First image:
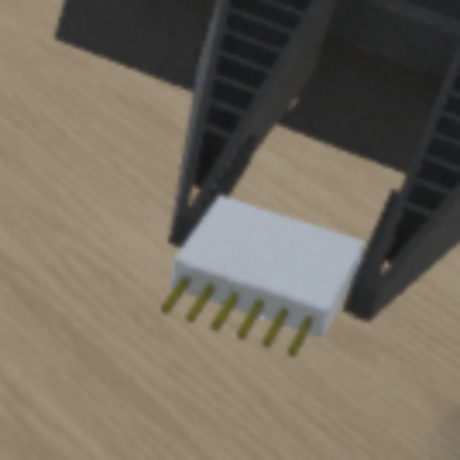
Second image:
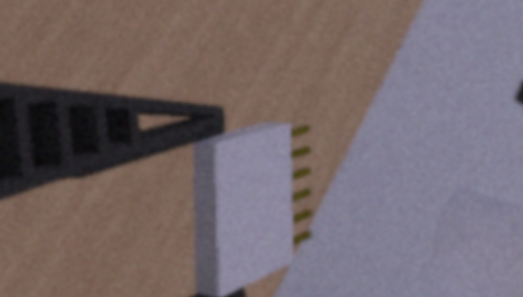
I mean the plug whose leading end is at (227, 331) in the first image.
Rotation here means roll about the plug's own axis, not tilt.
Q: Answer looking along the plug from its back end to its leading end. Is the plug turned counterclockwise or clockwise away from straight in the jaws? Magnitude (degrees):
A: Clockwise, 6°
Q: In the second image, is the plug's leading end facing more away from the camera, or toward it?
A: Away
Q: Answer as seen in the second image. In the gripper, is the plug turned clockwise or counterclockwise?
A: Clockwise
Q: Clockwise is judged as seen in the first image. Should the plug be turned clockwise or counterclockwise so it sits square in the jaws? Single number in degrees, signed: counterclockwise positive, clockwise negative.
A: -6
